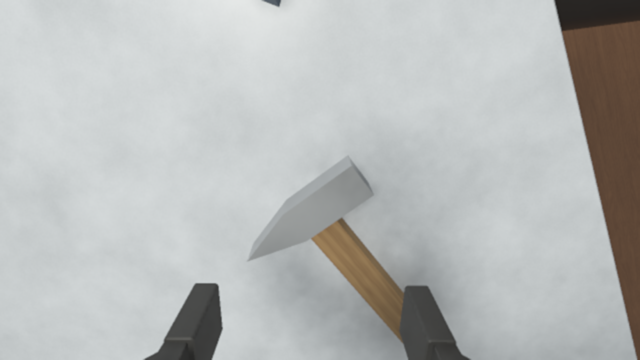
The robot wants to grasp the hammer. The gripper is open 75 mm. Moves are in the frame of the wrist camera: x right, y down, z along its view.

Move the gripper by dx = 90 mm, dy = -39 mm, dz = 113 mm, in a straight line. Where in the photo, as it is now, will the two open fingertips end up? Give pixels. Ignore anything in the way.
[384, 197] and [482, 199]

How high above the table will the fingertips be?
4 mm

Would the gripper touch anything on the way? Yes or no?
Yes

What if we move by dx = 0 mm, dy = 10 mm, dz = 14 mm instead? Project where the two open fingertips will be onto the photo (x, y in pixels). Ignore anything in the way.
[230, 317] and [393, 319]

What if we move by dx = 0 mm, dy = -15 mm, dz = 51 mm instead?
[248, 245] and [379, 247]

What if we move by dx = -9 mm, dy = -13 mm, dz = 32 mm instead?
[222, 257] and [369, 259]
